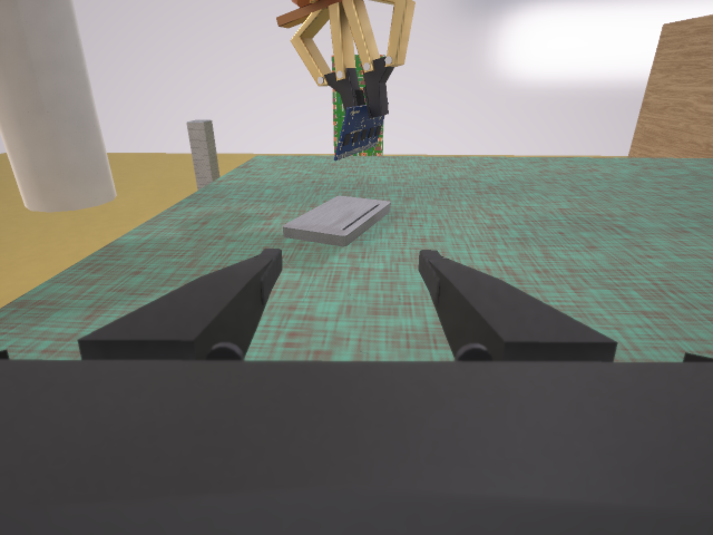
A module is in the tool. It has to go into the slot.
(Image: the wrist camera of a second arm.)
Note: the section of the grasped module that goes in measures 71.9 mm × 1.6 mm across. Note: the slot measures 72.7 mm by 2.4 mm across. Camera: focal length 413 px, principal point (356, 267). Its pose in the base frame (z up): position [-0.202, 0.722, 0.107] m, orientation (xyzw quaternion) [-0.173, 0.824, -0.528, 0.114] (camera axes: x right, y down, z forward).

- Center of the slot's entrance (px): (362, 215)
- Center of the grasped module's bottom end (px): (357, 152)
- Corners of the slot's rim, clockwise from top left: (341, 229), (377, 203), (379, 204), (344, 229)
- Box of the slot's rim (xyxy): [341, 203, 379, 229]
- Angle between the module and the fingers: 30.0°
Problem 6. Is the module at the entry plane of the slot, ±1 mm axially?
No
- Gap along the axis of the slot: 50 mm
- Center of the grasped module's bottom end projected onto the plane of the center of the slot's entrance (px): (357, 219)
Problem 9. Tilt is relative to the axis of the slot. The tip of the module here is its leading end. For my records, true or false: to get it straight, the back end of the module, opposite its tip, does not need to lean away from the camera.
False
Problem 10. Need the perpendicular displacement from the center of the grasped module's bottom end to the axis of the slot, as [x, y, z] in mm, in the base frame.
[-0.1, -9.8, 0.0]
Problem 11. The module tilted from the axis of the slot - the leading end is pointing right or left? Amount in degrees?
15.6° left
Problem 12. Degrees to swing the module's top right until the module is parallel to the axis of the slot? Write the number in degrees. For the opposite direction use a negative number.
-15.6
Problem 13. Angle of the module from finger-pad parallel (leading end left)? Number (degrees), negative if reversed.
30.0
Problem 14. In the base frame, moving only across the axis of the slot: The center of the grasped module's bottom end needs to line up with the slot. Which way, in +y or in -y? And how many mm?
10 mm -y
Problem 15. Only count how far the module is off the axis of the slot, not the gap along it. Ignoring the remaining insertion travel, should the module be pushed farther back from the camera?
Yes.
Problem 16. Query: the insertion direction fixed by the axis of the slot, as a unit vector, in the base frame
[0.00, 0.00, -1.00]
